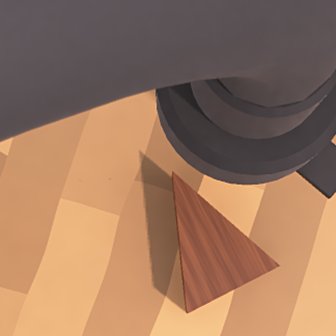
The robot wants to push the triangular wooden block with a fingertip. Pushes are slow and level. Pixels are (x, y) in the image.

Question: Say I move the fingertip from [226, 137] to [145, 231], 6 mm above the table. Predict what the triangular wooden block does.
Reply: It slides, and turns counterclockwise by about 45° (seen from above).
